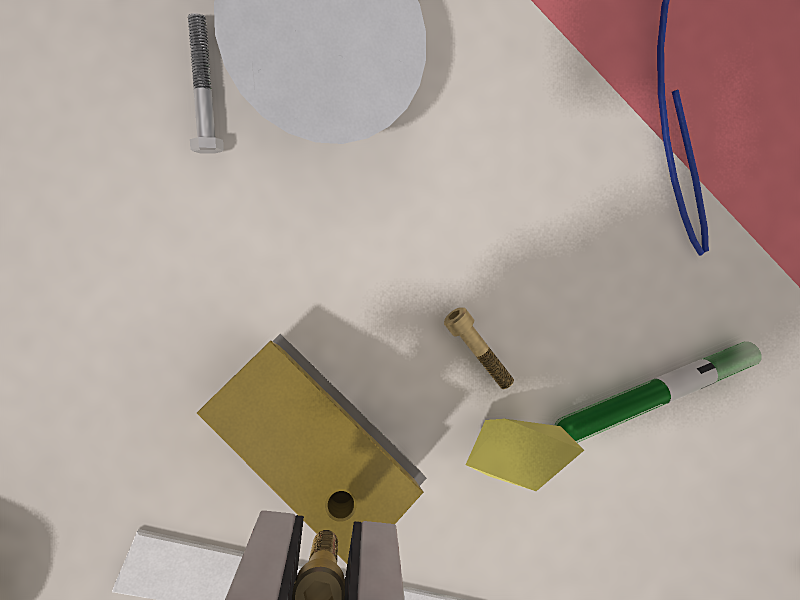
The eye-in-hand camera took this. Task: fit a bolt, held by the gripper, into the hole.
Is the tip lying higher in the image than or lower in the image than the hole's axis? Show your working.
Tip at (325, 542), hole at (340, 505)
Gap along the axis ≈ 15.3 mm
Pushed straight in, it lands at (327, 526)
Its miss has a component of 20.8 px down in the image
Scale that way ≈ 3.98 px/mm
Offset = 20.8 / 3.98 = 5.2 mm
So: Lower

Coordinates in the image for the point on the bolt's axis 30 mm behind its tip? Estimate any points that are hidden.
(319, 588)

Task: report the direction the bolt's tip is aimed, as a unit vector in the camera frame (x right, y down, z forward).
[-0.10, 0.16, 0.98]

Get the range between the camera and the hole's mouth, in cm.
15.6 cm
